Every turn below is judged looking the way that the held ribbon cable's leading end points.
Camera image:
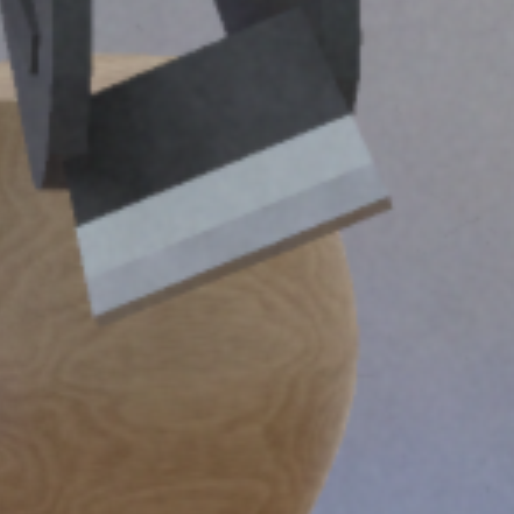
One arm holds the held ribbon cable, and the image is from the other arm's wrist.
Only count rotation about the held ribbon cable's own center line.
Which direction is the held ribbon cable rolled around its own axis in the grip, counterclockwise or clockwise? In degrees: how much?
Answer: Clockwise, 26 deg

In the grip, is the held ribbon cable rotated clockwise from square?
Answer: Yes
